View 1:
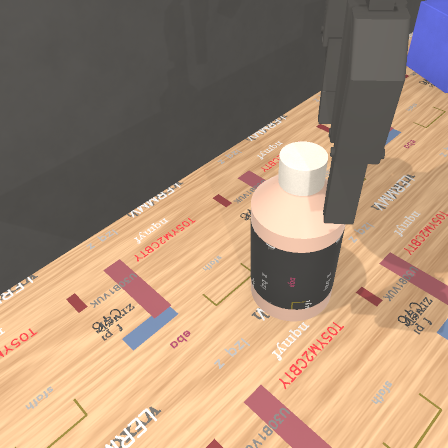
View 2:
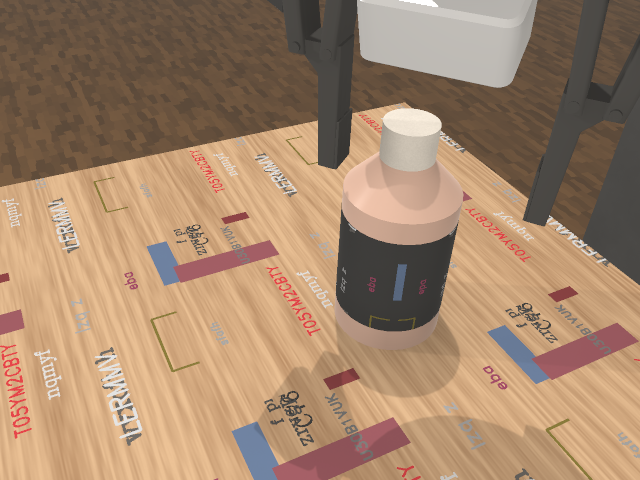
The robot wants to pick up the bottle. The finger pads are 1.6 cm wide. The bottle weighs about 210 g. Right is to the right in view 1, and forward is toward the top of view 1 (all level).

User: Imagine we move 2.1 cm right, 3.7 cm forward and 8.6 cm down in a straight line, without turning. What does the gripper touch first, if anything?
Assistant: The bottle
